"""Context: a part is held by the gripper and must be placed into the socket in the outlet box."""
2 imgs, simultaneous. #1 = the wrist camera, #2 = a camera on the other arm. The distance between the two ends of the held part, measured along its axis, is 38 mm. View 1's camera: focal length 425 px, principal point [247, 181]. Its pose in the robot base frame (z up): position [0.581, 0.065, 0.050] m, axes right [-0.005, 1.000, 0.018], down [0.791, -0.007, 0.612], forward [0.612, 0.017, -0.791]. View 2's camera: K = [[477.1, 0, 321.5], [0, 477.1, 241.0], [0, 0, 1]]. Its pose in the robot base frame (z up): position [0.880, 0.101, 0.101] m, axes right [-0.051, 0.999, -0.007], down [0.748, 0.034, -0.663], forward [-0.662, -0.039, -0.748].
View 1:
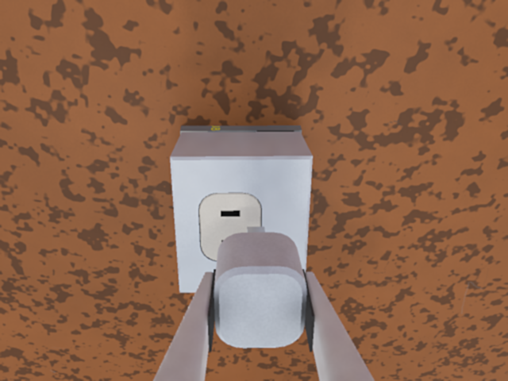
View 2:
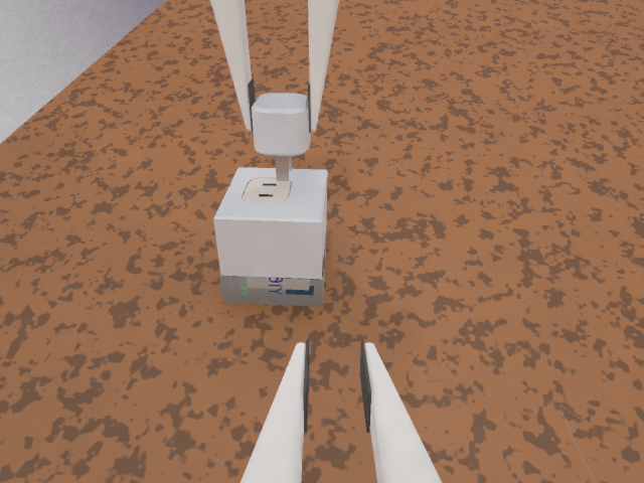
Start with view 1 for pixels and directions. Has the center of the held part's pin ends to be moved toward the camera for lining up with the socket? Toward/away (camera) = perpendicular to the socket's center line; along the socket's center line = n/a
yes

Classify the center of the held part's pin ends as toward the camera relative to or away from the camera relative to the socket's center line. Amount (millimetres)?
1.5 mm away

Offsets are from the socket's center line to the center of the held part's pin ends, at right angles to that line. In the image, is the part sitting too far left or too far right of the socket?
Right

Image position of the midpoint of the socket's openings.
[230, 228]

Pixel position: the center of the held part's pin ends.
[255, 243]

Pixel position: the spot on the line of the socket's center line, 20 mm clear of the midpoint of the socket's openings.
[229, 256]

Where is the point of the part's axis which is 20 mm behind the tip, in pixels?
[257, 274]

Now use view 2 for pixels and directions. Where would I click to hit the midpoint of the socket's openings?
[267, 189]

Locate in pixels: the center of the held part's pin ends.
[284, 175]

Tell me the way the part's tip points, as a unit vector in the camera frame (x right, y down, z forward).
[-0.01, 0.84, 0.54]

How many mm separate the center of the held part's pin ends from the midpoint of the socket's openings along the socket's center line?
9.1 mm

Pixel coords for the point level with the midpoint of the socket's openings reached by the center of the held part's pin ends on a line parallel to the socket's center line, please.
[284, 191]

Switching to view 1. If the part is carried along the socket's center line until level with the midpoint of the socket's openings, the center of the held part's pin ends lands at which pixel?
[254, 231]
